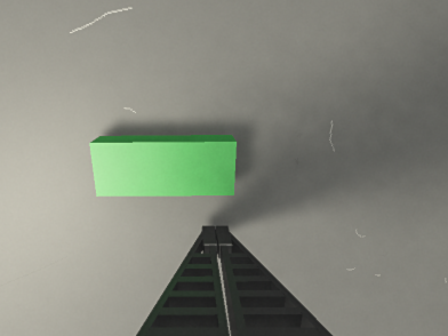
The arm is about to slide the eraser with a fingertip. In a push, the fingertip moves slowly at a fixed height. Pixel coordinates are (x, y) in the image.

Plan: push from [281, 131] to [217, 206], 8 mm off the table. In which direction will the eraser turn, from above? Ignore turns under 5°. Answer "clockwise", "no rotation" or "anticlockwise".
clockwise
